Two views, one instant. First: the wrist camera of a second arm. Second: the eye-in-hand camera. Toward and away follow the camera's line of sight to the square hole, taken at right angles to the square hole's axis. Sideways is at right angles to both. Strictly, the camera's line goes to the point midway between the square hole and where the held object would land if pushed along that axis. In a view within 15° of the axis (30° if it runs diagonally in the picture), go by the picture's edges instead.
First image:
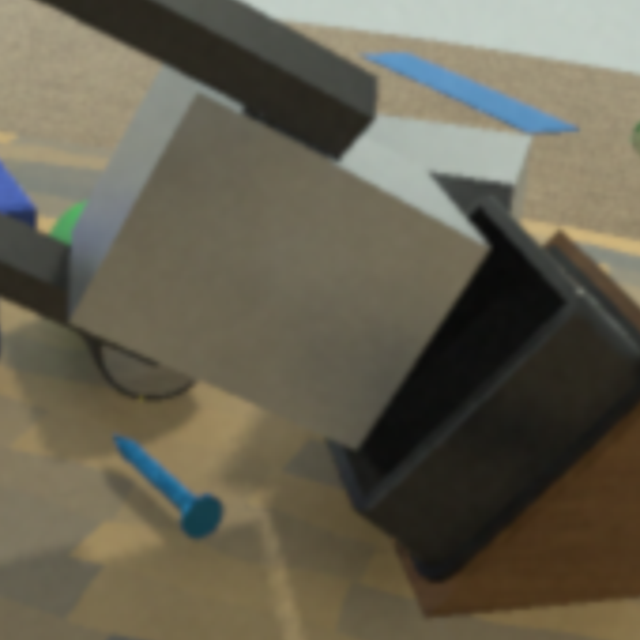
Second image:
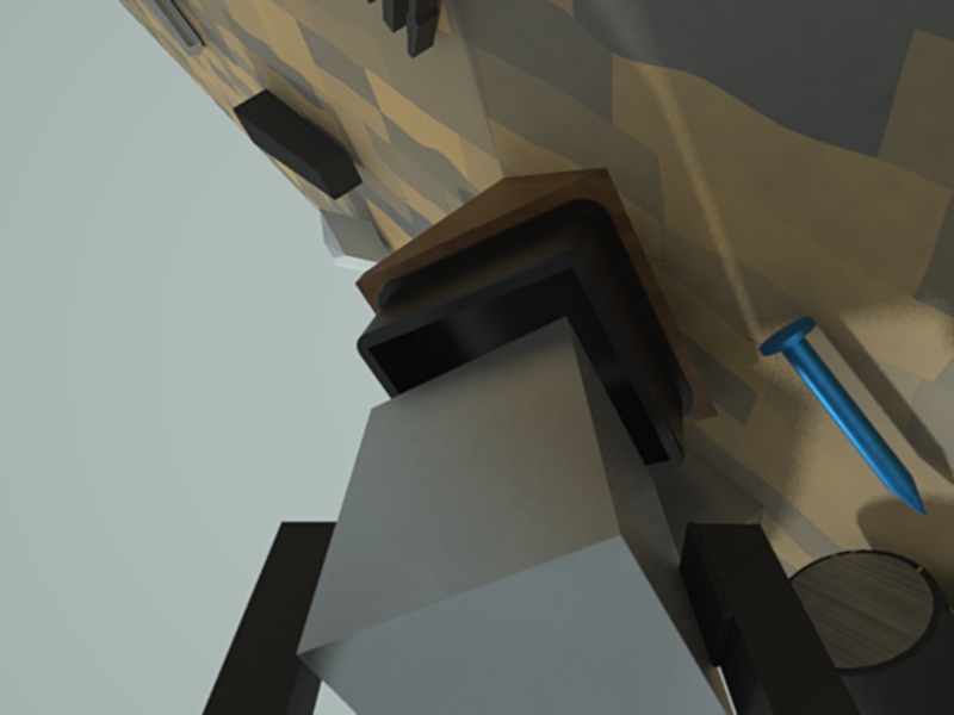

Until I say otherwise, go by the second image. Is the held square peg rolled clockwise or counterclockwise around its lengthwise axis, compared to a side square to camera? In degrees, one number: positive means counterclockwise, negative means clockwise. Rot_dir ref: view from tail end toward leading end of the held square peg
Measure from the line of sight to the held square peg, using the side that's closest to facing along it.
24
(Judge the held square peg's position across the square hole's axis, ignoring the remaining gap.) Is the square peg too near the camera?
No
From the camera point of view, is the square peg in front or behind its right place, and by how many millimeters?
Behind, 3 mm
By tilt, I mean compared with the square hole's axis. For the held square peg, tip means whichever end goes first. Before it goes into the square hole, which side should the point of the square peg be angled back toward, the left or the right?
It should be angled back toward the right.
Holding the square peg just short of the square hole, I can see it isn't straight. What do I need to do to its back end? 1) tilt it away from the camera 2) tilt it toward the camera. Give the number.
1
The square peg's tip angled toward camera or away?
away
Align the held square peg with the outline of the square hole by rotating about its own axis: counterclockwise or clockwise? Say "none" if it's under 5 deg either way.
none
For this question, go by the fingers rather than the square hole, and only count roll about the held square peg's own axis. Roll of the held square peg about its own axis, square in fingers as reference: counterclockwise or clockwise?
Counterclockwise
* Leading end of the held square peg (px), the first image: (392, 301)
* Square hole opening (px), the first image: (426, 340)
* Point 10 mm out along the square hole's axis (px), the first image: (384, 303)
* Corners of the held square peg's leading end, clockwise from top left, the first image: (425, 170), (489, 247), (355, 449), (314, 345)
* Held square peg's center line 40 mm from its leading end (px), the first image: (170, 190)
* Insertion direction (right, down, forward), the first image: [0.68, 0.54, 0.49]
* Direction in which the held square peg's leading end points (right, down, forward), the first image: [0.83, 0.38, 0.42]
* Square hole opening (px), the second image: (517, 403)
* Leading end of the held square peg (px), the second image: (515, 444)
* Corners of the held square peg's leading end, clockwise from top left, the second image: (371, 408), (566, 316), (652, 479), (474, 548)
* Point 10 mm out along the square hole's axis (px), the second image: (506, 439)
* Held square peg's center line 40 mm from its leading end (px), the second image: (526, 643)
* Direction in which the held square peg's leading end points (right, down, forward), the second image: [0.03, -0.47, 0.88]
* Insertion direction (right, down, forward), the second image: [0.24, -0.54, 0.80]
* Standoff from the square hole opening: 7 mm
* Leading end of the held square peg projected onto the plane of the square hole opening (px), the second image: (522, 418)
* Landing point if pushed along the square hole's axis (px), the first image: (423, 328)
